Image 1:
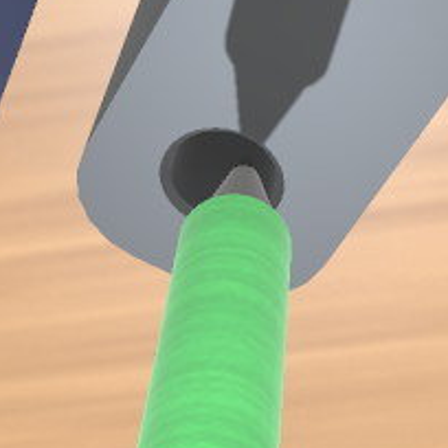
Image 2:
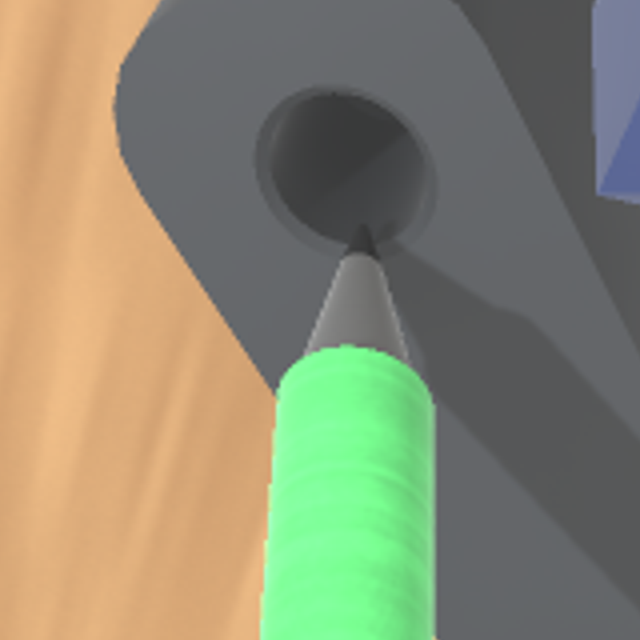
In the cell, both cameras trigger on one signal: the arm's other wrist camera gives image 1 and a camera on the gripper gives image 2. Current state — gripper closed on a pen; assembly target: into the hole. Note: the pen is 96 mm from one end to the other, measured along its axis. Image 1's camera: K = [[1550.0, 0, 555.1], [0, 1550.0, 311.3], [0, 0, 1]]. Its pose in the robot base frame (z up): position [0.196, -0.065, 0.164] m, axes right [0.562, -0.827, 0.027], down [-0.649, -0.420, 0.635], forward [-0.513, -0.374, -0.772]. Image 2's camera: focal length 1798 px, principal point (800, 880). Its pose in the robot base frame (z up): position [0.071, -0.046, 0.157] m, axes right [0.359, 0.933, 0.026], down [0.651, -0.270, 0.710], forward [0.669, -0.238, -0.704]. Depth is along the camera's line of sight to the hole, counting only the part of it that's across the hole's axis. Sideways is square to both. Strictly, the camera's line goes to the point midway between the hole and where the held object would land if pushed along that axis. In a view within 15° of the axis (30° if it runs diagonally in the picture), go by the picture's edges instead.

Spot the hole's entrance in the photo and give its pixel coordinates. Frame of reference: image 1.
(222, 179)
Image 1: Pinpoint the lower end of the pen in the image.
(246, 160)
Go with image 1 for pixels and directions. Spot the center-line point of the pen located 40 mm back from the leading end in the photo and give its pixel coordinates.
(218, 379)
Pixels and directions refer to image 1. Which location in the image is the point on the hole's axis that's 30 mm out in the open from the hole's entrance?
(171, 388)
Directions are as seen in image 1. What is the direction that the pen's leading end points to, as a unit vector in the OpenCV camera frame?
[-0.12, -0.49, 0.87]
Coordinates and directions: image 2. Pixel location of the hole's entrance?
(346, 176)
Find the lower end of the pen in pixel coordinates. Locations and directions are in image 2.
(362, 230)
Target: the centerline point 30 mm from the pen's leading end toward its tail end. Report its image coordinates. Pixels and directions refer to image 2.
(351, 547)
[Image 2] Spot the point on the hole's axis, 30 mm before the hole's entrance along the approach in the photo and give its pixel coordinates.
(263, 416)
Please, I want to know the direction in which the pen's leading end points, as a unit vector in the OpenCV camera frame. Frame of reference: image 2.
[-0.11, -0.82, 0.56]
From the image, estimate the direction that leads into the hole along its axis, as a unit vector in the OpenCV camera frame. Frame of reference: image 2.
[-0.03, -0.71, 0.70]
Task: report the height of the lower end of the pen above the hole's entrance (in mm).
0.2 mm
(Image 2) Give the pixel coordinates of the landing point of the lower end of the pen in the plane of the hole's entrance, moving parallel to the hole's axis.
(363, 228)
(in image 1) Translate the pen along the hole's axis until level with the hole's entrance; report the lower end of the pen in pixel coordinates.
(246, 158)
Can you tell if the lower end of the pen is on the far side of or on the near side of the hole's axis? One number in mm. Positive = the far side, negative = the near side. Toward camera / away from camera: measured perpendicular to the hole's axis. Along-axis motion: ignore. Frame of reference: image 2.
3.0
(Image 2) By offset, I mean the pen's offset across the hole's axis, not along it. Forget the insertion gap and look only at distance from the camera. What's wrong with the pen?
Too far from the camera.
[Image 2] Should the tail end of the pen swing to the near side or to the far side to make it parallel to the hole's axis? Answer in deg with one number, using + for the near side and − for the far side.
6.8
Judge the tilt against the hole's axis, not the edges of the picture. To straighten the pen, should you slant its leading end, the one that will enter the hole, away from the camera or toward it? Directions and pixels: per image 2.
away
